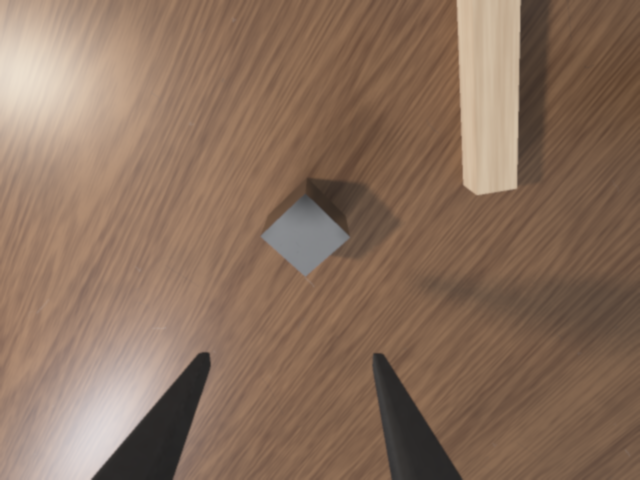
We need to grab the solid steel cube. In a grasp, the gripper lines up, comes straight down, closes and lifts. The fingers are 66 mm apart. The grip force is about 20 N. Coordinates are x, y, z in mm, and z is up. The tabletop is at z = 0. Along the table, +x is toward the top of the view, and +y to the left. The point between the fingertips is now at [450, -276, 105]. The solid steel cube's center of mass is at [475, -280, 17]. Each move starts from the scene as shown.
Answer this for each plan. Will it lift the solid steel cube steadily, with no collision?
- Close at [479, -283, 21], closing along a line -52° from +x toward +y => Yes
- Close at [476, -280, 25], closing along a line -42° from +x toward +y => Yes
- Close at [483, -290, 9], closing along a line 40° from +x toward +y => Yes
